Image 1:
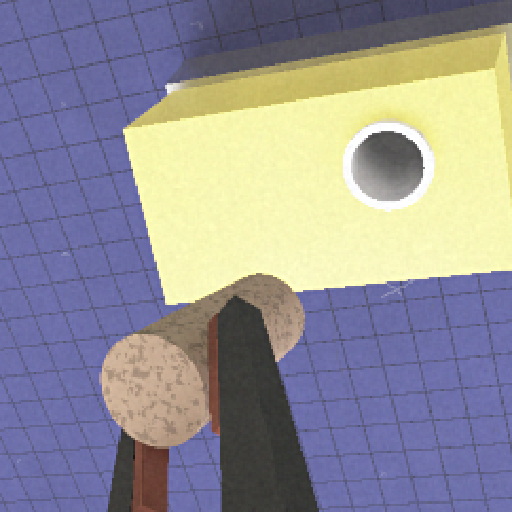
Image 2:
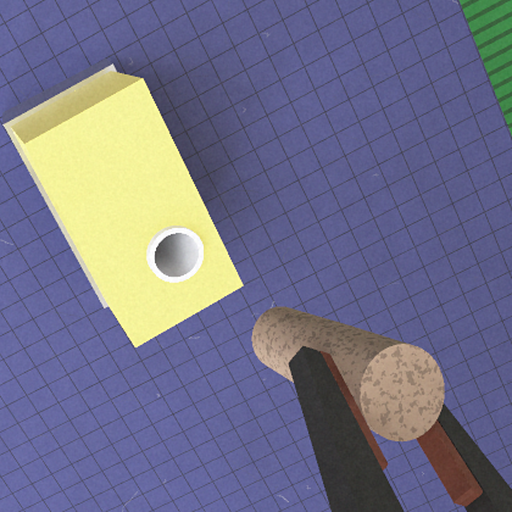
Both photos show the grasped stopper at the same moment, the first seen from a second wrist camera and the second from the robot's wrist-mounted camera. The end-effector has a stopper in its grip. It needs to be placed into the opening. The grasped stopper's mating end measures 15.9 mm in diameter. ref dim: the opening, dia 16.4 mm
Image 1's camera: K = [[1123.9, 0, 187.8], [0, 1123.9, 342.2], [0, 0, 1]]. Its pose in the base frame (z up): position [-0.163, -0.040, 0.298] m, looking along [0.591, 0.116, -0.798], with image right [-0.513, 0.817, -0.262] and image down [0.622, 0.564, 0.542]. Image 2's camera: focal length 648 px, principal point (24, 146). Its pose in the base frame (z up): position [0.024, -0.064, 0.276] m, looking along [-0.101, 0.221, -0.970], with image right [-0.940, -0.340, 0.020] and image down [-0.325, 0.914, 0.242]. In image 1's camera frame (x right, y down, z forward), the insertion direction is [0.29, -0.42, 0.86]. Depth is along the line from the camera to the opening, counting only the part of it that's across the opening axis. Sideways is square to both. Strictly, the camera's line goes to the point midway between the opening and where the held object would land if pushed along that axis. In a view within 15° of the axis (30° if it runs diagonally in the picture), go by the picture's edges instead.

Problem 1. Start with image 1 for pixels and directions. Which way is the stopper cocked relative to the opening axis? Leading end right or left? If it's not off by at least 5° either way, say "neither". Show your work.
Leading end at (264, 314)
30 mm back along its center line: (178, 373)
If it were straight, that would be at (215, 398)
The difference has a component of 44.6 px left
At about 6.92 px/mm, that's 44.6 / 6.92 = 6.4 mm
Its back end leans asin(6.4 / 30) = 12° that way, so its leading end points right
=> Right
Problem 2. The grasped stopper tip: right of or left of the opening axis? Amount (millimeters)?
Left, 7.2 mm
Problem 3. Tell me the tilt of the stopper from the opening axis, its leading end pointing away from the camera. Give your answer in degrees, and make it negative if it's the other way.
+1
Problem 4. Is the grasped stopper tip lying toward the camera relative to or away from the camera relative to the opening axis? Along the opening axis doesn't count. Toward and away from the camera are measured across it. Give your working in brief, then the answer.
Image 1: leading end at (264, 314), opening at (387, 167)
Image 2: leading end at (280, 337), opening at (176, 255)
Let g be the gap along the axis, d the offset away from image 1's camera, and s the offset to the right in image 1
s ≈ -7.2 mm
In image 1 it looks 30.3 mm out along the axis: 0.32 g + 0.95 d + 0.04 s = 30.3
In image 2 it looks 29.4 mm out along the axis: 0.48 g - 0.72 d + 0.5 s = 29.4
Solving: g = 77.8 mm, d = 6.0 mm
=> Away
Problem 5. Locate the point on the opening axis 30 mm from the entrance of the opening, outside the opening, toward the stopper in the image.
(365, 210)
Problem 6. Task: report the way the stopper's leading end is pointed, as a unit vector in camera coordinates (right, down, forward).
[0.47, -0.30, 0.83]
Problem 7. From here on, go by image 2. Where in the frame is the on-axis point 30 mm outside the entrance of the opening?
(212, 288)
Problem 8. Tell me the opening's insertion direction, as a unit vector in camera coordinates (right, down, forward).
[-0.14, -0.18, 0.97]
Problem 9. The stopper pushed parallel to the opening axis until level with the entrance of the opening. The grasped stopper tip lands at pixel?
(163, 233)
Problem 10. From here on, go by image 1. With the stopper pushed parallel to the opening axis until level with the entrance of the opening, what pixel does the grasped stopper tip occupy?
(345, 176)
